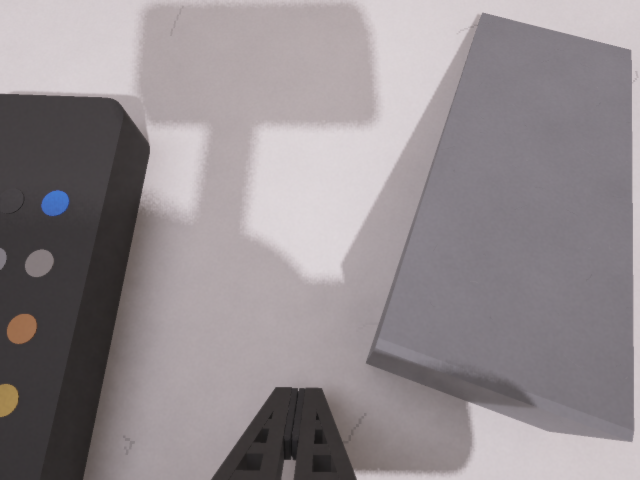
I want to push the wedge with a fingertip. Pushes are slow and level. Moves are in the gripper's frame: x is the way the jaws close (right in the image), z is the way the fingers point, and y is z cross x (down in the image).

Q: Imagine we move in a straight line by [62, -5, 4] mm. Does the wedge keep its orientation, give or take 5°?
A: No.

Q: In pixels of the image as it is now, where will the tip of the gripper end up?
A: [552, 374]

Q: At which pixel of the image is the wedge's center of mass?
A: [509, 231]
